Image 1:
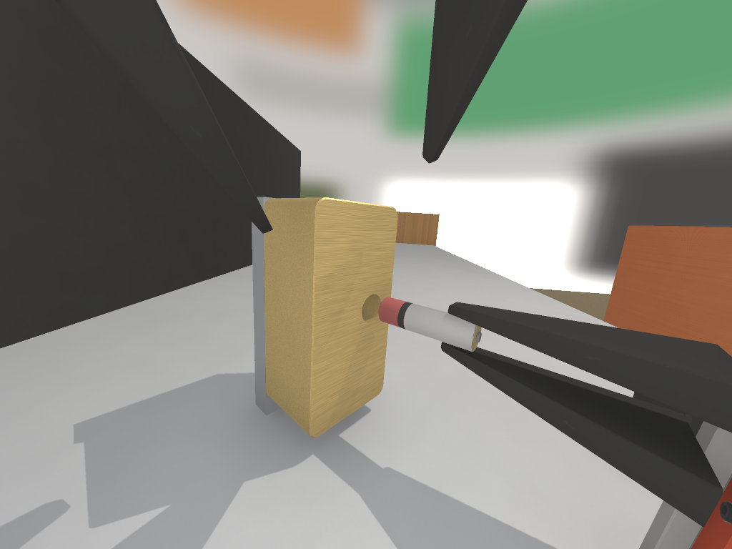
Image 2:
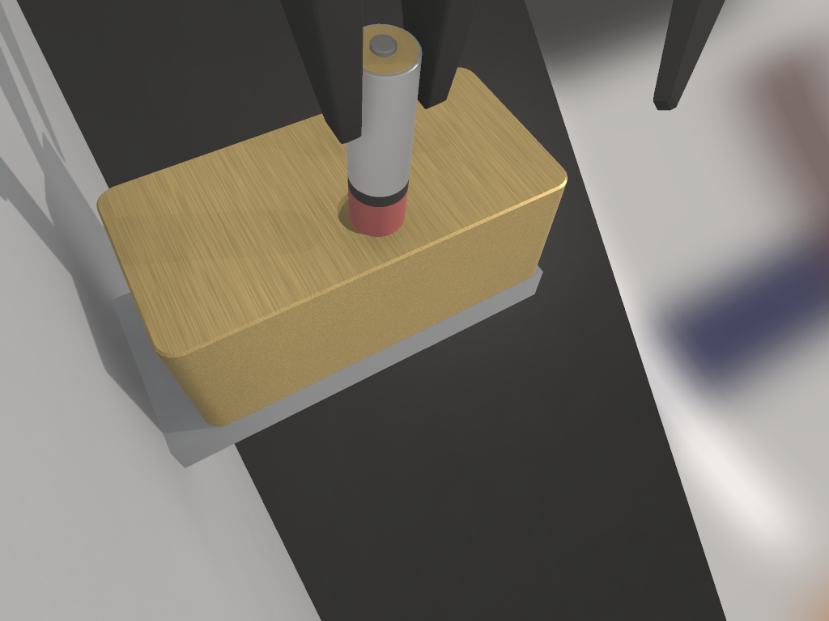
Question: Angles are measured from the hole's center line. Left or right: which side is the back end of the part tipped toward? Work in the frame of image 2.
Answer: Right

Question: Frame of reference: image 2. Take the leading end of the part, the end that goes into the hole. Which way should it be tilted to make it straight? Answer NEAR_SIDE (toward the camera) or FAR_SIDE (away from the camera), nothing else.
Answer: NEAR_SIDE

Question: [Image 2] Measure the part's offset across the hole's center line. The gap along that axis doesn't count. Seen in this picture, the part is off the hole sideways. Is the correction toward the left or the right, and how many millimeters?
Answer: Toward the left, 2.3 mm

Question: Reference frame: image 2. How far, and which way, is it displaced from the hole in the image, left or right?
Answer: 2.3 mm right

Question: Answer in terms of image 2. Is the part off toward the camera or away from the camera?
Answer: toward the camera
